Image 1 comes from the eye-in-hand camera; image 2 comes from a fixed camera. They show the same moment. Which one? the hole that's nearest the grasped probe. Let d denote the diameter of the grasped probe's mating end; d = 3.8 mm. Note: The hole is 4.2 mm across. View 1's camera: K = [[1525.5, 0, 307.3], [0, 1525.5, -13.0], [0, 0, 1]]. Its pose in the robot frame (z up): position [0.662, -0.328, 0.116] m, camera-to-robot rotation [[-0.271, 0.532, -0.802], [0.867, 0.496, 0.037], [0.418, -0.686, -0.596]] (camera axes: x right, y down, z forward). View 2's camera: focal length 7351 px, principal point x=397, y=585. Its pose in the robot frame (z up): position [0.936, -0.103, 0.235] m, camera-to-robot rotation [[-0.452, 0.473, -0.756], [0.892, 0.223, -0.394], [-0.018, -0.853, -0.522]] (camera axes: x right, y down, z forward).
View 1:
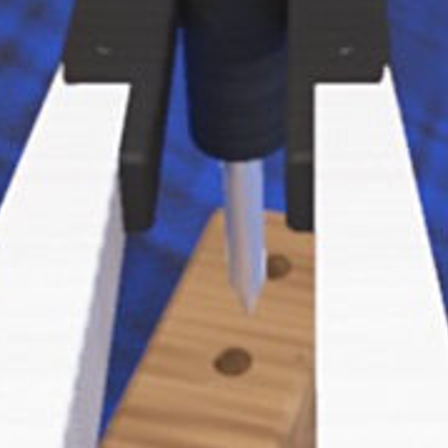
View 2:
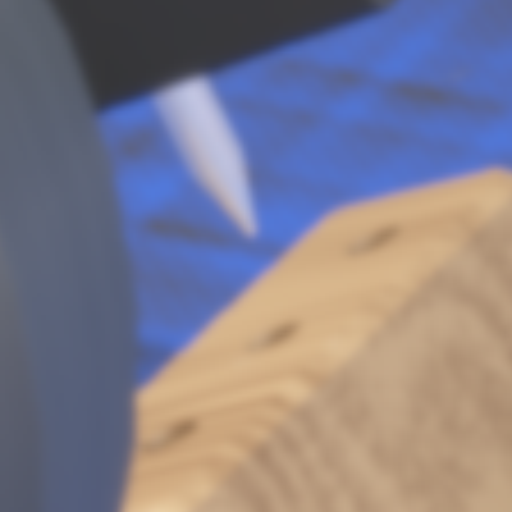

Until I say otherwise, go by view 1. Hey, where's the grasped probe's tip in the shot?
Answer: x=248, y=313
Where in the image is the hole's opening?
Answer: x=232, y=361
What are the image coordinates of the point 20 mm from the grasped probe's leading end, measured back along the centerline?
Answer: x=242, y=171
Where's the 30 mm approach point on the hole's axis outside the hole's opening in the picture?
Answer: x=223, y=140
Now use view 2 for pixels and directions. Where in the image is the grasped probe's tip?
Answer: x=252, y=234
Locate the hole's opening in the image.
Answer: x=273, y=336
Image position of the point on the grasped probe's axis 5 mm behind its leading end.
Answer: x=220, y=170
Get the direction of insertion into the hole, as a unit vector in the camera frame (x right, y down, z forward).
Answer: [0.41, 0.86, 0.30]
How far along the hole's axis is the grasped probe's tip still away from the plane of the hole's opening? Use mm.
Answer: 7 mm
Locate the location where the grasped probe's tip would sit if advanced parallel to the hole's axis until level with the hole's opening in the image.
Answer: x=296, y=329
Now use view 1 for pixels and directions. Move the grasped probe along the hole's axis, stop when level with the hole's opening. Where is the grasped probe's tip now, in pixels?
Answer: x=250, y=363
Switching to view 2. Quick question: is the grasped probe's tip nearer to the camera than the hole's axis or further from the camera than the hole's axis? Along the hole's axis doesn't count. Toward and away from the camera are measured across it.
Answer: nearer
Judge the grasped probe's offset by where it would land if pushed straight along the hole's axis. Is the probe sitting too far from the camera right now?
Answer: No
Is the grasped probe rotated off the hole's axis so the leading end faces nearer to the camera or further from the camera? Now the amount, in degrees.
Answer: 3° further
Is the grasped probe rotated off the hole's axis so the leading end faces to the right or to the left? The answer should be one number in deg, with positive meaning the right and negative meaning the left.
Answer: 1
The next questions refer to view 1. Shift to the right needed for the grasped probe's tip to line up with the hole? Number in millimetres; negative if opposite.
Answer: -2
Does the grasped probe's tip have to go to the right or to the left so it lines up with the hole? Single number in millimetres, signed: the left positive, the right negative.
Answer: 2
